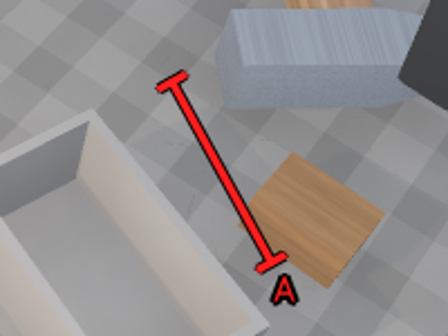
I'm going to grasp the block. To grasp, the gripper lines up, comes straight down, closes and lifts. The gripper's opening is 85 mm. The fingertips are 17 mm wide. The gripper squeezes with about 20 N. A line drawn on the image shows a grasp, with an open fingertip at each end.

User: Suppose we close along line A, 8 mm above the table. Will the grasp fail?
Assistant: Yes.
